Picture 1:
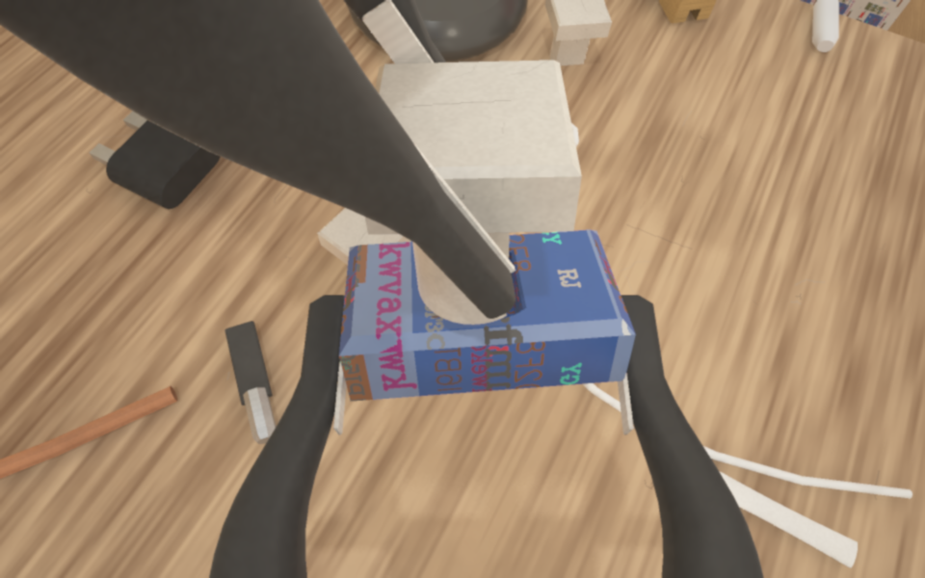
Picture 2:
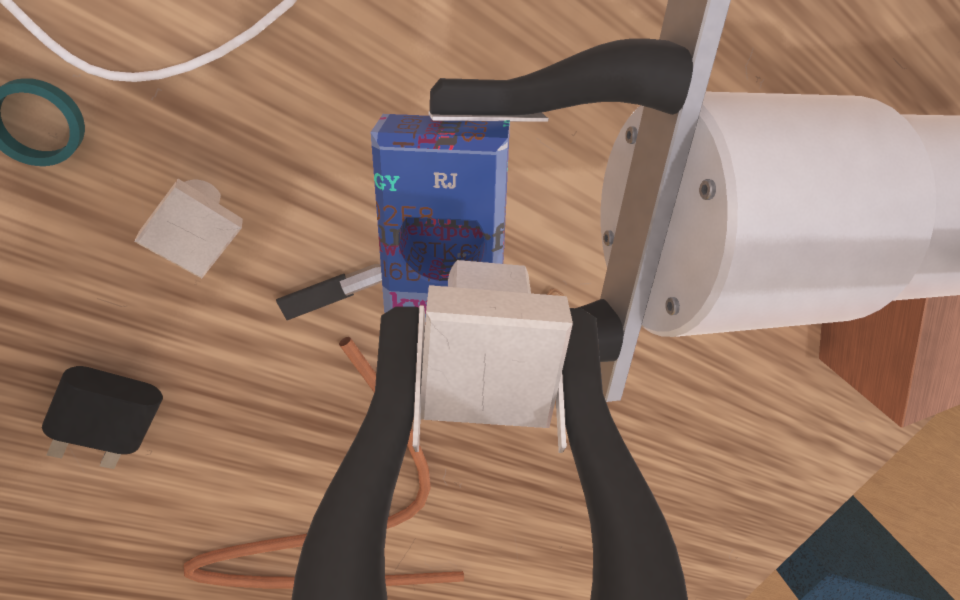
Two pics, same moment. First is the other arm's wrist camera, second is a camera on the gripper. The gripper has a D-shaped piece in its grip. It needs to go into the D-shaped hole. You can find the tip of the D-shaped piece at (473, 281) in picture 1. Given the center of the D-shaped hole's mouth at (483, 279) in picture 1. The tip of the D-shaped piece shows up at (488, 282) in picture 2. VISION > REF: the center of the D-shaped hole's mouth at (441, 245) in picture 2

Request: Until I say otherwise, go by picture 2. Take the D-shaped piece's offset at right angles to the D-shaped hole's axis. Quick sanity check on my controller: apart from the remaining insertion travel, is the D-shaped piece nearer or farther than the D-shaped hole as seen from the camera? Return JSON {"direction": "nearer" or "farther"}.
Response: {"direction": "farther"}
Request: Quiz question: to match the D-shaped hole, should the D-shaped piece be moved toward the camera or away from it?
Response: Toward it
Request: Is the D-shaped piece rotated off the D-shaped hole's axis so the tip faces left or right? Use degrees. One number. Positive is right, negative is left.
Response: -4.9
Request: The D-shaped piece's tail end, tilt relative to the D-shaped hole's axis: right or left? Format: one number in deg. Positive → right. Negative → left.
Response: 4.9
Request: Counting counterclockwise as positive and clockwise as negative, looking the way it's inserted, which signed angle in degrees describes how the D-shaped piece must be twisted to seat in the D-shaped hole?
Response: 4.7°
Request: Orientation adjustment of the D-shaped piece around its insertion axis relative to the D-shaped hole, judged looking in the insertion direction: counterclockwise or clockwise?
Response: counterclockwise
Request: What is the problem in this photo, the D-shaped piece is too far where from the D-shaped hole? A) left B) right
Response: B
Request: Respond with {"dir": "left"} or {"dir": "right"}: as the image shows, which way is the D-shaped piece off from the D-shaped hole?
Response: {"dir": "right"}
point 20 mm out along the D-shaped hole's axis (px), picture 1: (483, 195)
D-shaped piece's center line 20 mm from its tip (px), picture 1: (470, 188)
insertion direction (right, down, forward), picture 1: [0.03, 0.73, 0.69]
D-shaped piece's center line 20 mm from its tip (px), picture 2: (490, 335)
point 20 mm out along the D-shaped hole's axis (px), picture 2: (429, 288)
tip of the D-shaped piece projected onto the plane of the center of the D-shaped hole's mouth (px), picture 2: (491, 258)
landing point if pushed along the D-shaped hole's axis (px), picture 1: (473, 326)
